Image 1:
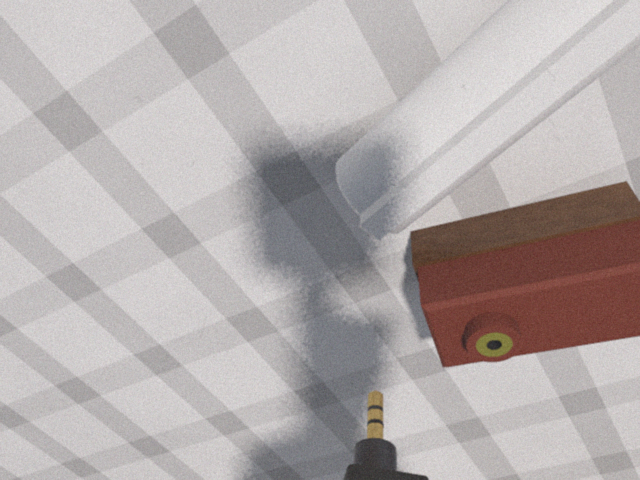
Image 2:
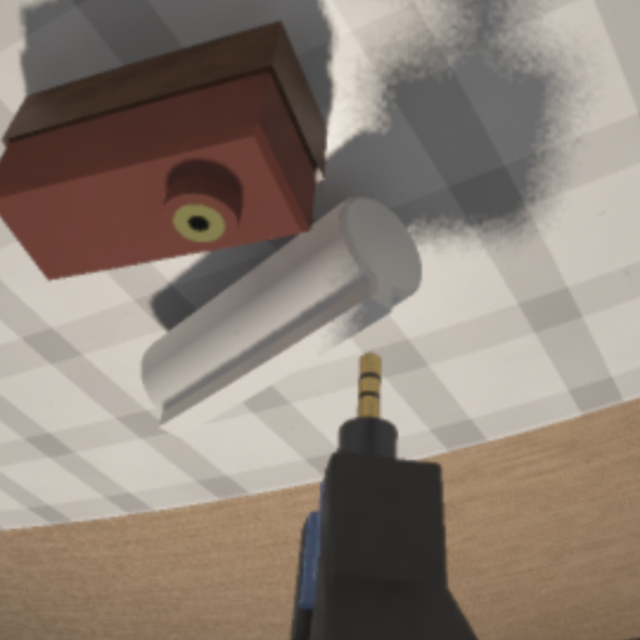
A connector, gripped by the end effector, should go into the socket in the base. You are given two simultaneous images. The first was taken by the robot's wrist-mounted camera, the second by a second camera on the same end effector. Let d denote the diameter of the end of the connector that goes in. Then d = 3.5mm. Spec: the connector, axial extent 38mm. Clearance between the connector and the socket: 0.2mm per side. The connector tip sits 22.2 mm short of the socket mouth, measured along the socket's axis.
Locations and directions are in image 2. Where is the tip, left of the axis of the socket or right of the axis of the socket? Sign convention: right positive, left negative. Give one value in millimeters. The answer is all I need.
31
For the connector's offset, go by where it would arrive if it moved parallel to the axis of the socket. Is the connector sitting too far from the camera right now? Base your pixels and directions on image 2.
Yes
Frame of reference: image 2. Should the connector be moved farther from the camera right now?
No
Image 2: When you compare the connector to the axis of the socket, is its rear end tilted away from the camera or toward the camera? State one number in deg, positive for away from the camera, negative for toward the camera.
0
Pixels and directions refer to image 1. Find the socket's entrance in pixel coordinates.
(494, 344)
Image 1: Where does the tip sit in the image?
(375, 394)
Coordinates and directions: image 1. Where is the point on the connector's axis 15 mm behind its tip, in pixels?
(375, 454)
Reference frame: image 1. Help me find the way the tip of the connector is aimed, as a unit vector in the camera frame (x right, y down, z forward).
[0.08, -0.61, 0.79]
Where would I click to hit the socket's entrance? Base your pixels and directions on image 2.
(198, 223)
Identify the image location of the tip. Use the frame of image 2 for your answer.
(370, 356)
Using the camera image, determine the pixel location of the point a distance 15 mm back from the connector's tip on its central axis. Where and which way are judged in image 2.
(367, 437)
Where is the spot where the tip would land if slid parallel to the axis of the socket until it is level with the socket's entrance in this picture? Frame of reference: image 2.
(373, 256)
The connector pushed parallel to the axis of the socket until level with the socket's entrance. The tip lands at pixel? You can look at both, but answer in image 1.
(376, 322)
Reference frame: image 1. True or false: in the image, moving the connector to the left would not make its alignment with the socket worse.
False
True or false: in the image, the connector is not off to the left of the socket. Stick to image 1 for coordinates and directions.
False
